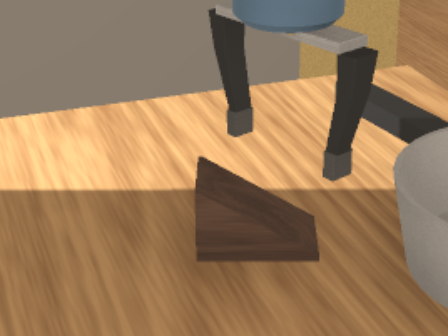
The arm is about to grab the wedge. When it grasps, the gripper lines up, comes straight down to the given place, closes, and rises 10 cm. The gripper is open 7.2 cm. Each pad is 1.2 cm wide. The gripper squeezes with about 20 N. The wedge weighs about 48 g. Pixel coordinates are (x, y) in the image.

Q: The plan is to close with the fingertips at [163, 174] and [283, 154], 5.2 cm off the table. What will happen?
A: The fingers miss it, and close on air.
